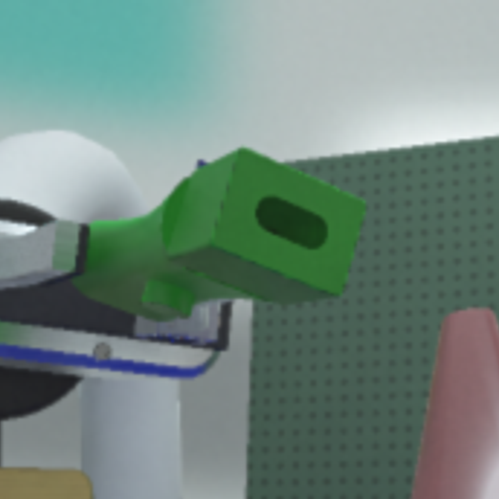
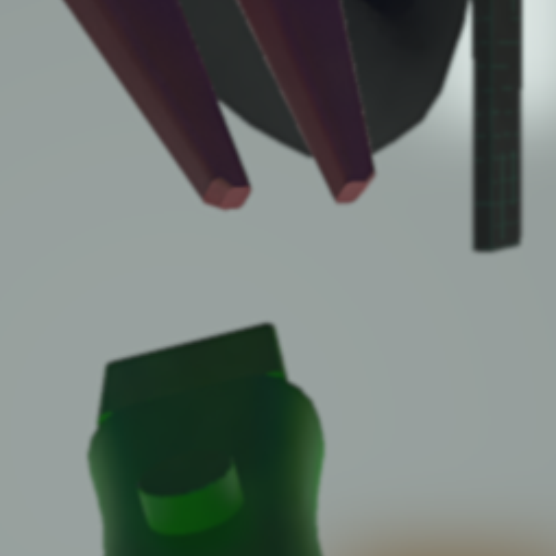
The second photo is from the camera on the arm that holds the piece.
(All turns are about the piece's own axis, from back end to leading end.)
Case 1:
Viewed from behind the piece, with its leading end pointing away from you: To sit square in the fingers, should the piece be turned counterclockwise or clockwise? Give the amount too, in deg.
clockwise, 11.5°
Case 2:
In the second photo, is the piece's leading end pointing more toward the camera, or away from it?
away
